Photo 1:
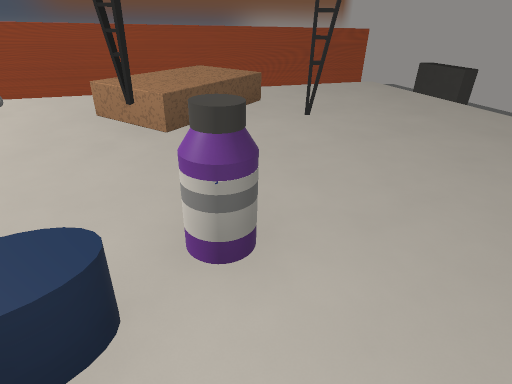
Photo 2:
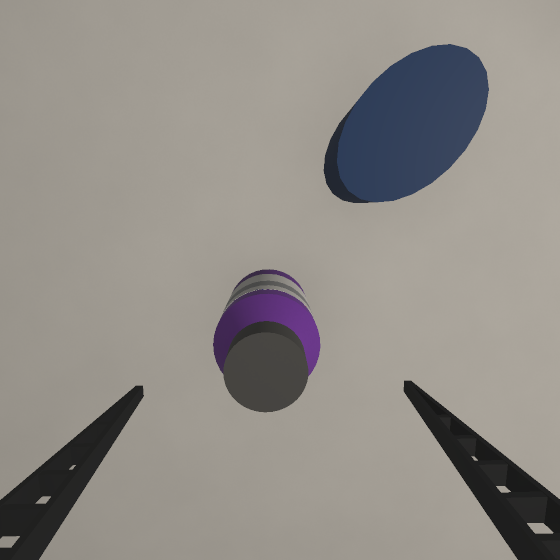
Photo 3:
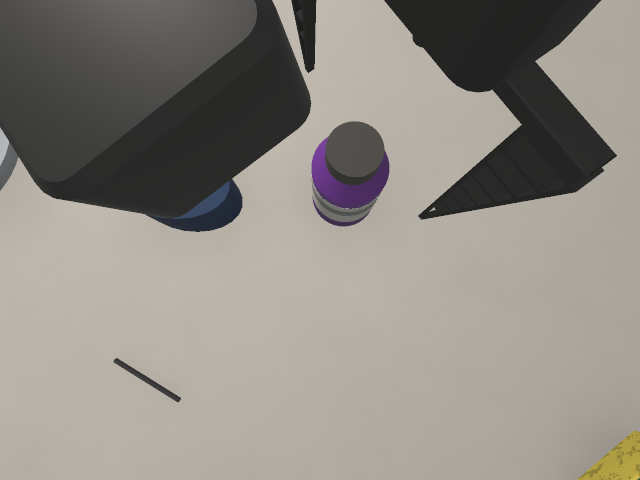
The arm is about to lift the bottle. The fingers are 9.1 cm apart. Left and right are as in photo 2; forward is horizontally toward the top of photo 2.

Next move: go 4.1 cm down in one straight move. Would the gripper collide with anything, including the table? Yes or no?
No
